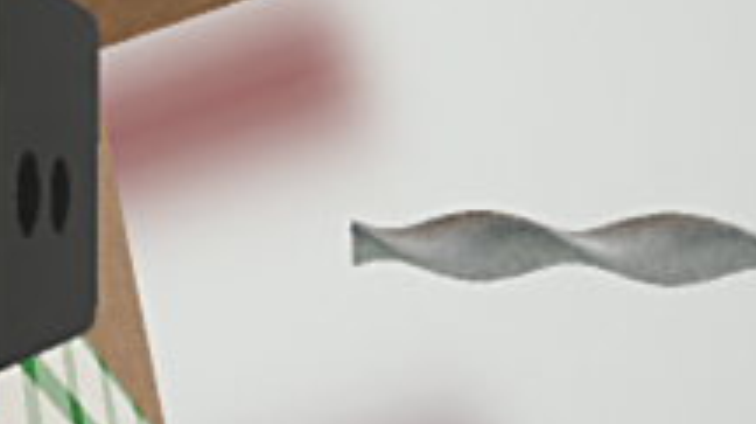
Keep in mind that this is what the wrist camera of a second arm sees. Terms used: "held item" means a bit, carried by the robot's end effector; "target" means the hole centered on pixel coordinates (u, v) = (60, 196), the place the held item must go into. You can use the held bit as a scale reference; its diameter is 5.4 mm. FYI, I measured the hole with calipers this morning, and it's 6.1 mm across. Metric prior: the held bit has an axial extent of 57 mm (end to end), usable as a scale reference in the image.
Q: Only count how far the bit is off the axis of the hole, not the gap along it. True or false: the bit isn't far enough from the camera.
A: False
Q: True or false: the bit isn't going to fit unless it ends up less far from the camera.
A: True
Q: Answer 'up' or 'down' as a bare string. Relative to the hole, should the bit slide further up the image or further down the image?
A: up
